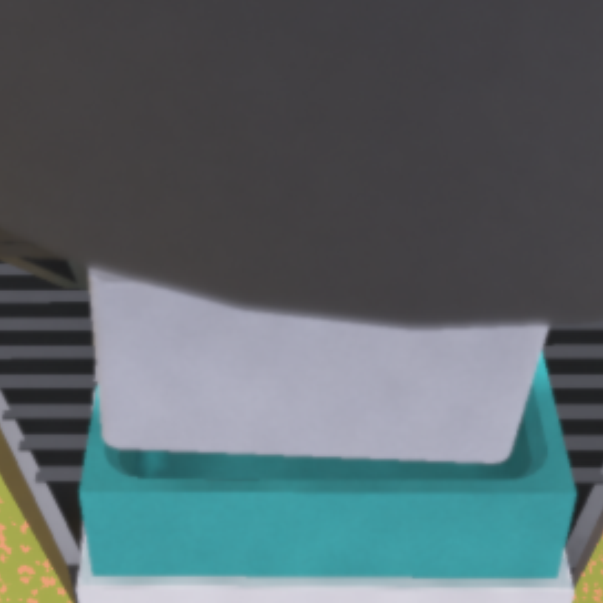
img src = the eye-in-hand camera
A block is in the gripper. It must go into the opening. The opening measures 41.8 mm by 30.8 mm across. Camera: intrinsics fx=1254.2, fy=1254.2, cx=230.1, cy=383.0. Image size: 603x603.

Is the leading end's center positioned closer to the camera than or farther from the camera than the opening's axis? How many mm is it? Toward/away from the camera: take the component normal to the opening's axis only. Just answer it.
5 mm closer
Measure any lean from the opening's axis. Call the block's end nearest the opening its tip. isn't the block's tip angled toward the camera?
no
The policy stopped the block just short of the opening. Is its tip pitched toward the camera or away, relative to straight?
Its tip is pitched away from the camera.
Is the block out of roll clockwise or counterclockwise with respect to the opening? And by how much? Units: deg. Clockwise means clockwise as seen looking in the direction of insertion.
0 degrees
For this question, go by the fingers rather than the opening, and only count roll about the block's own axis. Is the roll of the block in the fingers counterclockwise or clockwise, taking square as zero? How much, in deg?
0 degrees
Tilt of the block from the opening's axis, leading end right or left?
left
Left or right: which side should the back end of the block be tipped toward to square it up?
Left
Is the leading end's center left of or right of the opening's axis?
left
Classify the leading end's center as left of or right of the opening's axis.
left
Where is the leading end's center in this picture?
[305, 348]
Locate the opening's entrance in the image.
[321, 368]
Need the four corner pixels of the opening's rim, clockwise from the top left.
[140, 284], [498, 282], [538, 470], [114, 469]
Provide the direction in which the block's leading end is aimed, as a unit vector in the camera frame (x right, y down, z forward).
[-0.02, 0.66, 0.75]
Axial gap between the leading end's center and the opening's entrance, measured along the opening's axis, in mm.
7 mm
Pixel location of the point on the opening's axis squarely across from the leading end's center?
[322, 321]
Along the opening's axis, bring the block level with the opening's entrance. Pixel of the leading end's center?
[304, 396]
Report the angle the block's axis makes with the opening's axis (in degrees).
8
